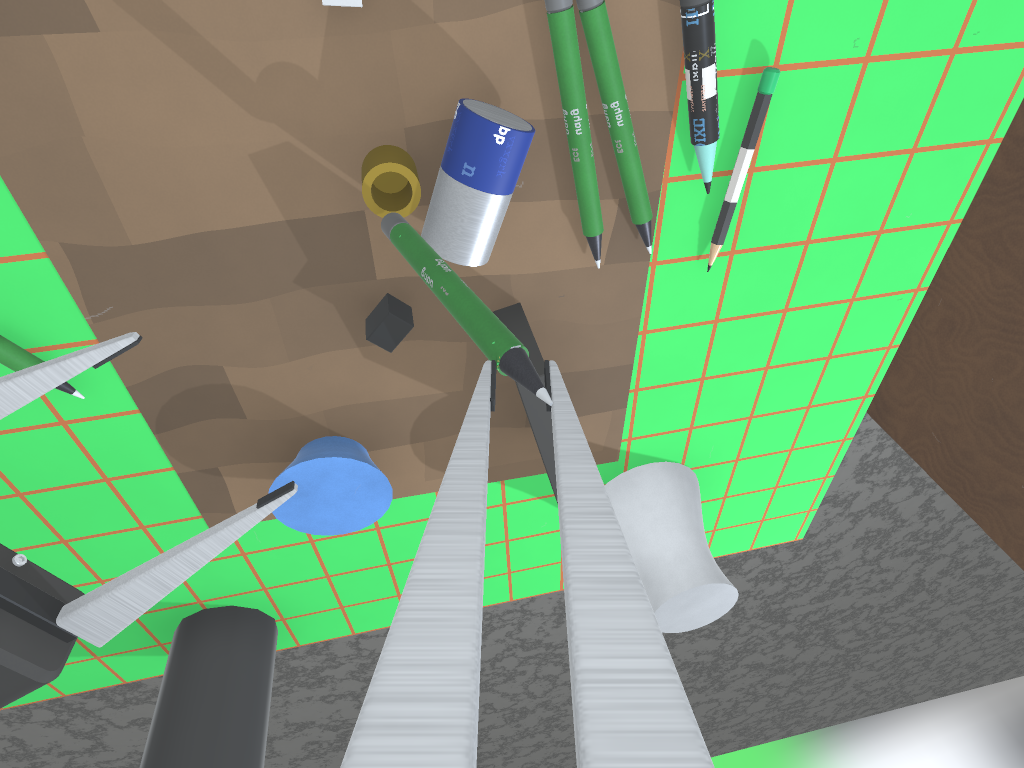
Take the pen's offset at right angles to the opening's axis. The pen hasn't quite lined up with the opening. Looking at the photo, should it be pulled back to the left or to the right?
It should be pulled back to the right.
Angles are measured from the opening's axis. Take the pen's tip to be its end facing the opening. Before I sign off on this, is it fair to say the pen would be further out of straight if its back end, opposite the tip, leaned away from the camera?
No
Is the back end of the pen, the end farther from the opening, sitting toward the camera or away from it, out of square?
Toward the camera
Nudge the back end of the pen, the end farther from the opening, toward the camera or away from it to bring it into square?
Away from it
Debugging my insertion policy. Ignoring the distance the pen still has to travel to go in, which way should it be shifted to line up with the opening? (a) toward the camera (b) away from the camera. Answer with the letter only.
a
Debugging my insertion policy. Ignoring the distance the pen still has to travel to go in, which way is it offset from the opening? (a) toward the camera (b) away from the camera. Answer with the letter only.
b
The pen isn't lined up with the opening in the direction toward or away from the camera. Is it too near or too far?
Too far
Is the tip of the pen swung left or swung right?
It's swung left.
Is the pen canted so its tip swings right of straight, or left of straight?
Left
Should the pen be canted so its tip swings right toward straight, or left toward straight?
Right
